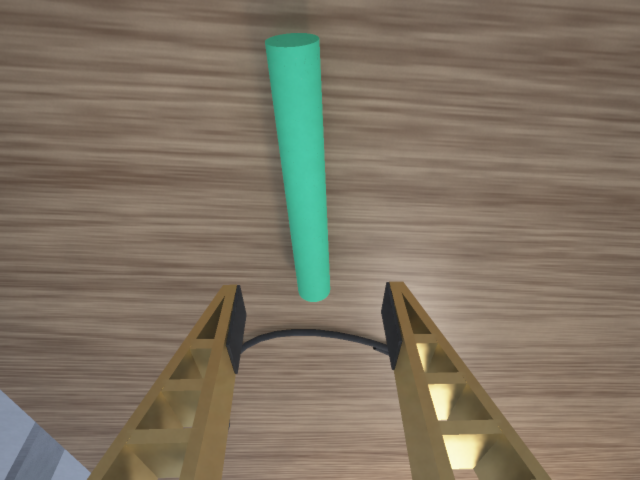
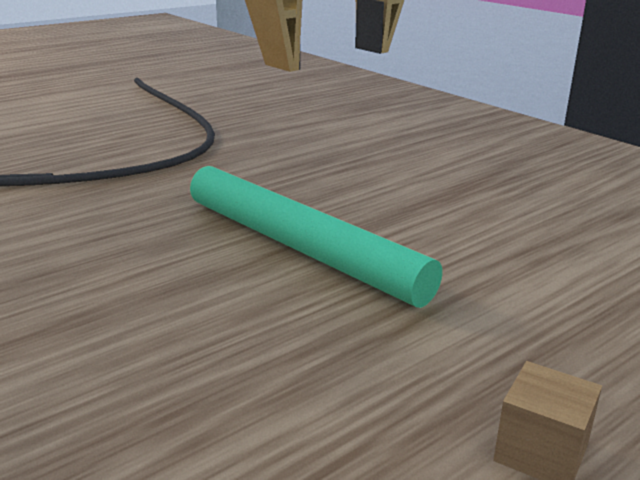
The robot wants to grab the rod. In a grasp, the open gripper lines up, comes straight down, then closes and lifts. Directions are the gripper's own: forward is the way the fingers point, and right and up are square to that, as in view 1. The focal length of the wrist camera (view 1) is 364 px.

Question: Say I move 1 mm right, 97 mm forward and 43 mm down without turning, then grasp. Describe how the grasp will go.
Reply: It's held firmly, and lifts cleanly.

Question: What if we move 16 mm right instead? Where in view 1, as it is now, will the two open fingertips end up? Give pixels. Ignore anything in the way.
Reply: [288, 299] and [427, 296]

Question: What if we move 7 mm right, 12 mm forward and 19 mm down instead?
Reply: [269, 305] and [390, 303]
